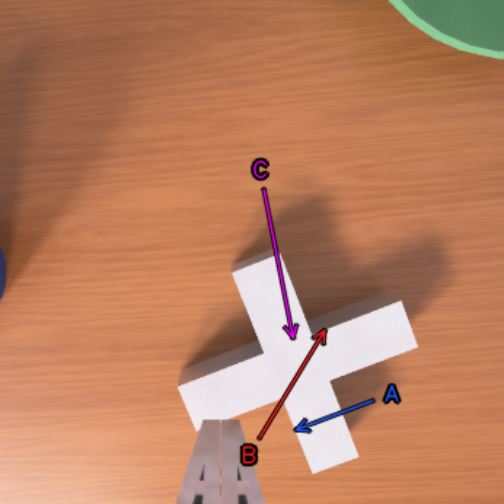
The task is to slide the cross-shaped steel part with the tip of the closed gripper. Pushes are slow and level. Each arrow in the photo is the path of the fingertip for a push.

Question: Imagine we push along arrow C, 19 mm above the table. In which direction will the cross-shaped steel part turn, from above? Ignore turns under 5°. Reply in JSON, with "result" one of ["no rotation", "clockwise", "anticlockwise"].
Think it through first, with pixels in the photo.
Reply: The push goes from (263, 189) to (293, 337).
In the photo, it goes mostly down.
The center of mass is at (293, 358).
The push's line passes through the center of mass.
Pushing down, through the center of mass, slides it with almost no turn.
Answer: {"result": "no rotation"}
